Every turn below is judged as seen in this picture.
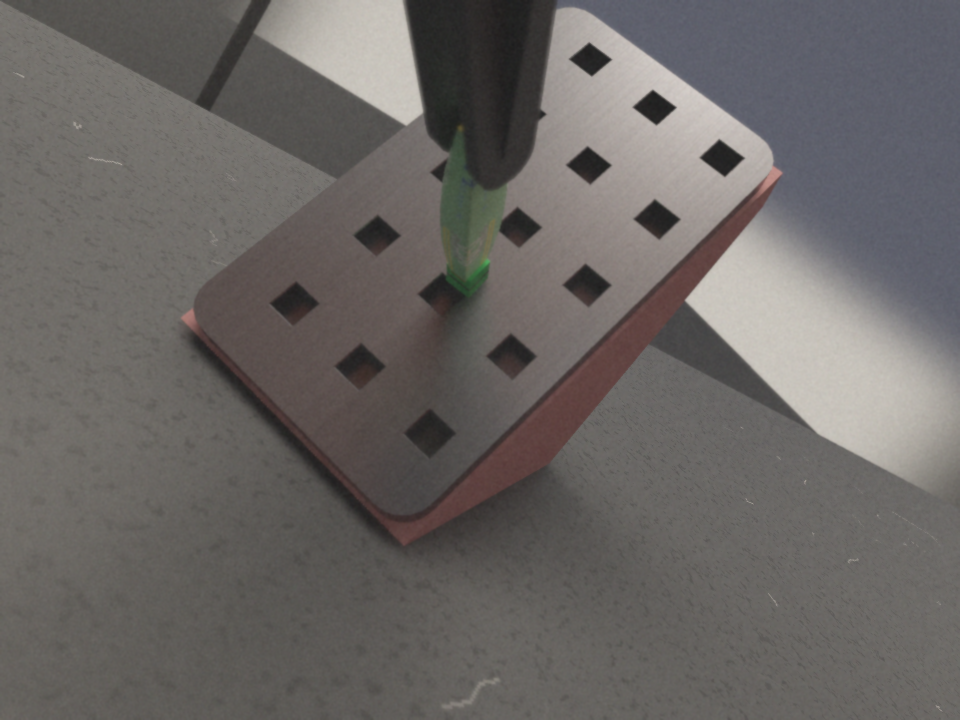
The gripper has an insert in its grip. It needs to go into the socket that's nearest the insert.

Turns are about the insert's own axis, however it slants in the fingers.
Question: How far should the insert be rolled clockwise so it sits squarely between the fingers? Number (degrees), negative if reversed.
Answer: 9
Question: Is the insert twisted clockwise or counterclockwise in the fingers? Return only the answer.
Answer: counterclockwise
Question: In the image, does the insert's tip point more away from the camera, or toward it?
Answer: away
